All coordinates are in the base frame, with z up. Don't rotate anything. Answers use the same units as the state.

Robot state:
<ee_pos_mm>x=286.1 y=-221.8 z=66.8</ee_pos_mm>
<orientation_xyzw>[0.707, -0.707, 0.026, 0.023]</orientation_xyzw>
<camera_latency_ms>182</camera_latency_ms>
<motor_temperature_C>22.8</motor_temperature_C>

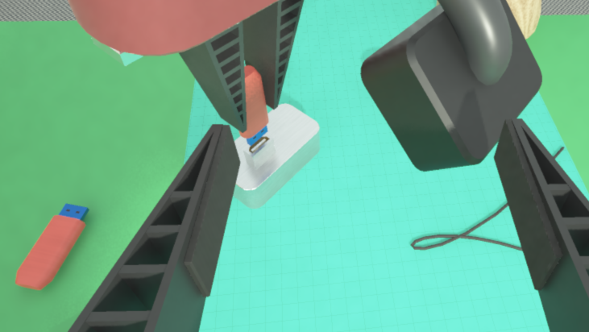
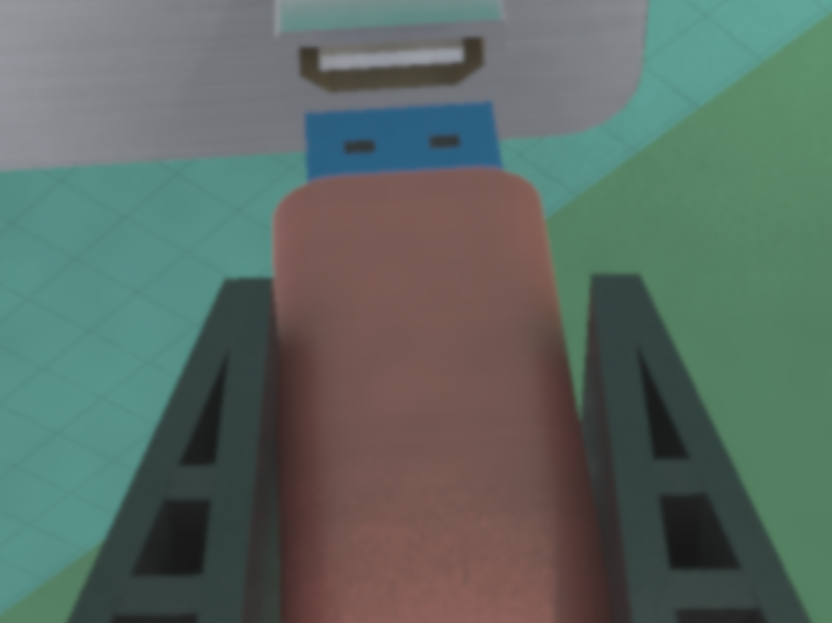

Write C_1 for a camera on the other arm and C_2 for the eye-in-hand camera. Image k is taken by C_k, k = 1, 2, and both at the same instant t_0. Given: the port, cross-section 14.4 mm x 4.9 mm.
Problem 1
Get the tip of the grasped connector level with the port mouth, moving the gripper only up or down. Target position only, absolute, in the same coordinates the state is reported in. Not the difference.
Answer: x=286.1 y=-221.8 z=59.9
